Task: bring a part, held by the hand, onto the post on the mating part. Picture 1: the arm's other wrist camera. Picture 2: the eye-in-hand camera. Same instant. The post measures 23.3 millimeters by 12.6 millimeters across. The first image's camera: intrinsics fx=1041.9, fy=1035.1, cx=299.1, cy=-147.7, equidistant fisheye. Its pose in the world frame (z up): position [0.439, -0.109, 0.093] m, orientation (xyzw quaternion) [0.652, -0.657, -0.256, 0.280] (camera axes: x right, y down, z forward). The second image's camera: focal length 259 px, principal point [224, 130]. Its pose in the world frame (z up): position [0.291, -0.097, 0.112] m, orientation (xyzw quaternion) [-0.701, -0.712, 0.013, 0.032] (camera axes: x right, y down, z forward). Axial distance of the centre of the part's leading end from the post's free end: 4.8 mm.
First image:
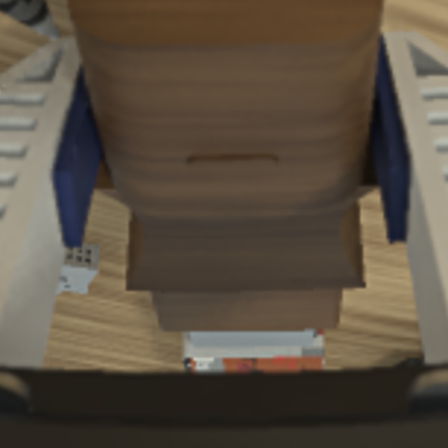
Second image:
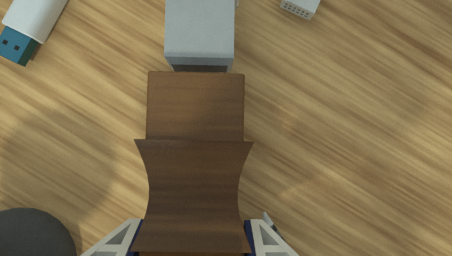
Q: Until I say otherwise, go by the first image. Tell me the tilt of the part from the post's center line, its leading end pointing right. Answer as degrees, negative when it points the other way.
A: -0.6
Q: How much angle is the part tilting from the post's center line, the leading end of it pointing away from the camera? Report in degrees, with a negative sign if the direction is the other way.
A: -1.8
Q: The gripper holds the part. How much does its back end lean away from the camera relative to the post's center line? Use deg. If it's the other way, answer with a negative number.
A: +1.8
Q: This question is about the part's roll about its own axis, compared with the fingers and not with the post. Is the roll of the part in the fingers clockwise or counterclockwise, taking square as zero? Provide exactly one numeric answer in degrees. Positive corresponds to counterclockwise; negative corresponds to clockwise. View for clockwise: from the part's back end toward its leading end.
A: 0.0
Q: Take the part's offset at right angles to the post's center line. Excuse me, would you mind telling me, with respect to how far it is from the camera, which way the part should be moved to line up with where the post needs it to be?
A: Farther from the camera
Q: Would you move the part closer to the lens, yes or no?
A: No
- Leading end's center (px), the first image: [248, 281]
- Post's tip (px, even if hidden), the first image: [248, 272]
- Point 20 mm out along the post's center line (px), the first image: [243, 226]
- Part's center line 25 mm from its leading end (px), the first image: [243, 216]
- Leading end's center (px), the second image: [198, 79]
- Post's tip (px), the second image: [200, 68]
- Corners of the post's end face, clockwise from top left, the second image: [170, 64], [227, 65], [226, 72], [174, 71]
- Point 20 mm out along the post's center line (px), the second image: [198, 124]
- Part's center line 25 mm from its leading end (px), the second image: [196, 152]
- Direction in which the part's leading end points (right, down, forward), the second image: [0.02, -1.00, 0.03]
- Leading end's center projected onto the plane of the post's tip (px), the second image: [198, 65]
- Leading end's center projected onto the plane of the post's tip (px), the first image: [249, 291]
